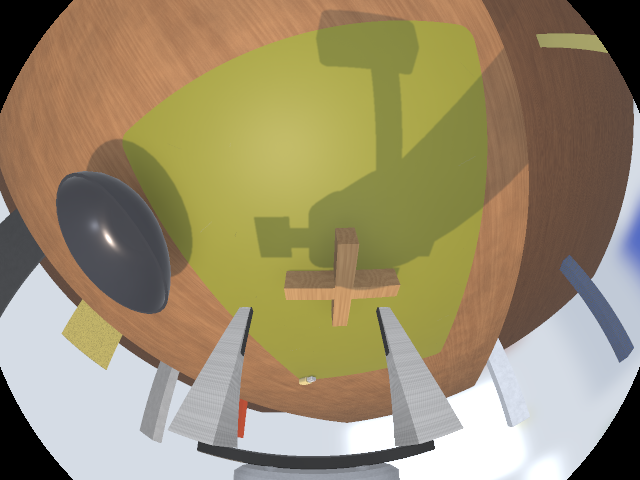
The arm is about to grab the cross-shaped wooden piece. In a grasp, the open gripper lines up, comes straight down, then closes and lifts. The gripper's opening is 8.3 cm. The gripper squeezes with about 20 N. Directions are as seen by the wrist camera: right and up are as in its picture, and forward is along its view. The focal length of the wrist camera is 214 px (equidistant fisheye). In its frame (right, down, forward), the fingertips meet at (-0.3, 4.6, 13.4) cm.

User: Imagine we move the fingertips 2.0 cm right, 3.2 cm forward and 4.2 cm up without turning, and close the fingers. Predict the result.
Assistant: It's held firmly, and lifts cleanly.
